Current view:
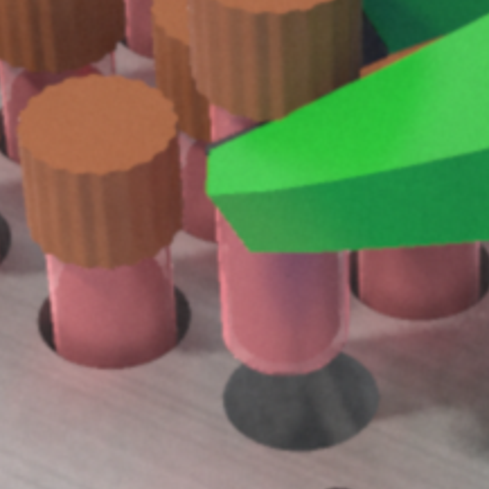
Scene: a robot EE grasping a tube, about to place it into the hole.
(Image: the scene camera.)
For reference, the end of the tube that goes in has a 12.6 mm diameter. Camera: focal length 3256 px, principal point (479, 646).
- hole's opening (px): (301, 397)
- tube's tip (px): (286, 337)
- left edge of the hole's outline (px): (222, 399)
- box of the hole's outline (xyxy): [222, 345, 379, 451]
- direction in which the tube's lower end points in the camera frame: [-0.02, 0.68, 0.73]
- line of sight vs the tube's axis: 48°
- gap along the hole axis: 0.7 cm
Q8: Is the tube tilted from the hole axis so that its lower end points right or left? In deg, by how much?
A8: 0°
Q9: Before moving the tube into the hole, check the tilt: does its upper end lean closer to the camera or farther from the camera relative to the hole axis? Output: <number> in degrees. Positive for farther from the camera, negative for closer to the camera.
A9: 0
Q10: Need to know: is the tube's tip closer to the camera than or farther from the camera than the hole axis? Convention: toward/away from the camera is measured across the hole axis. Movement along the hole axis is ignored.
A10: farther
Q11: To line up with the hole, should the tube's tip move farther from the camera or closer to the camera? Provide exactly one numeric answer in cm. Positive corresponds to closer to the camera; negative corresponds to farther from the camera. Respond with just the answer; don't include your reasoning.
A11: 0.1
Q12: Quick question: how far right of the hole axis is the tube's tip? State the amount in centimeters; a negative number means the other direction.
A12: -0.1
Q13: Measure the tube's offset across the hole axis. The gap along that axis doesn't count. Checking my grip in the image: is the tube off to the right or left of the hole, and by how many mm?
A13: Left, 1 mm
